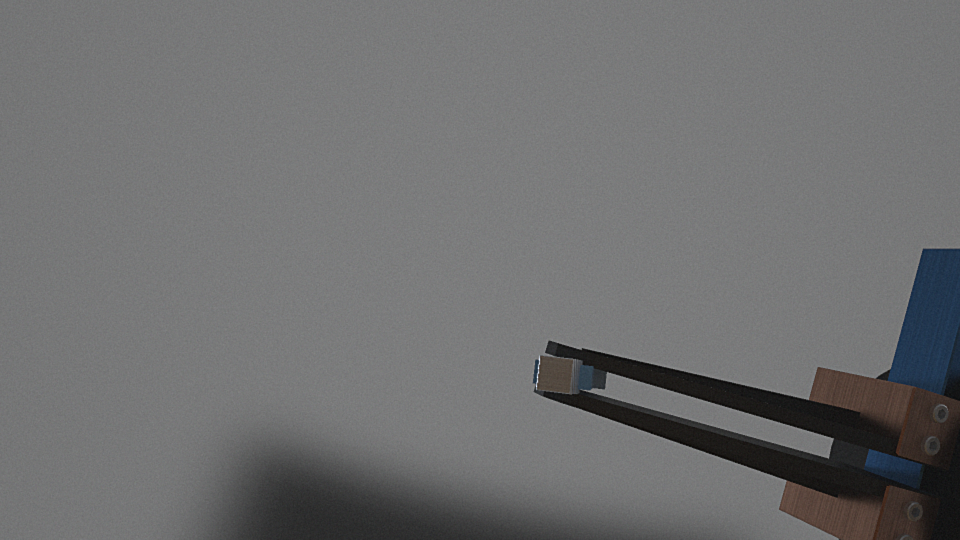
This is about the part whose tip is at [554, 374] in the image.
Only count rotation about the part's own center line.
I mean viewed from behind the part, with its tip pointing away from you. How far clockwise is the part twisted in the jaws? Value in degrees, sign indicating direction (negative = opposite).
10.0
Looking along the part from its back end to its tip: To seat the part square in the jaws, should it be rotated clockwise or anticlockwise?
anticlockwise
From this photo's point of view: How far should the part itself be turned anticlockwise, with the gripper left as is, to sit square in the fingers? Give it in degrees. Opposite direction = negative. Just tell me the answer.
-10.0
